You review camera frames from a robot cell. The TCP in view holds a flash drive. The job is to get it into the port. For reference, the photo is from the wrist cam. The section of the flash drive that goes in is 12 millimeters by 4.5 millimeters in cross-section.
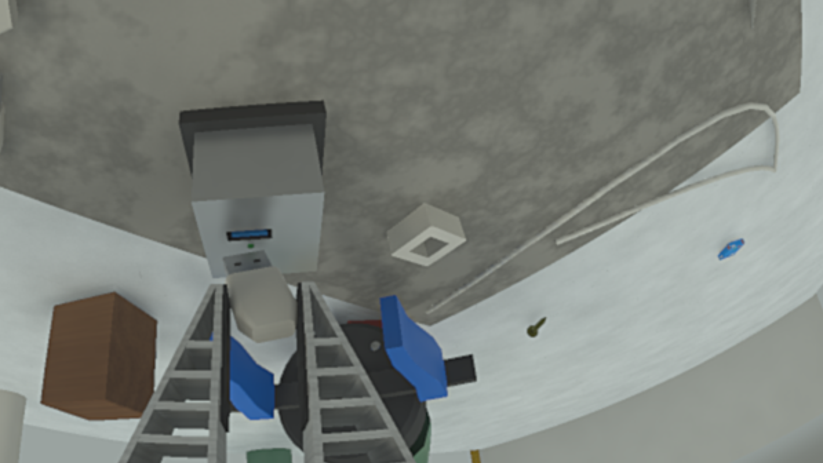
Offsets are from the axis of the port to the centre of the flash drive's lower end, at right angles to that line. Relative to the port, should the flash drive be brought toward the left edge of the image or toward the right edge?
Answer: It should be brought toward the right edge.
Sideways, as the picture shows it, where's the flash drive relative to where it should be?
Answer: Too far left
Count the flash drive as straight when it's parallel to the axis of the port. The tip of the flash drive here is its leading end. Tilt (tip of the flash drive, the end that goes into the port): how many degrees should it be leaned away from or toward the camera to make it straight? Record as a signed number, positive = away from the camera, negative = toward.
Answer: -31°
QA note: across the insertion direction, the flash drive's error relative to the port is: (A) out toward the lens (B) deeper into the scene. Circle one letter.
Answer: B
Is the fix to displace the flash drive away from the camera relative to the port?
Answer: No
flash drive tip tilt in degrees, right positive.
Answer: -10
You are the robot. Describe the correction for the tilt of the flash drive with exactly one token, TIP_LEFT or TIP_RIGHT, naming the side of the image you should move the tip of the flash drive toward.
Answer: TIP_RIGHT
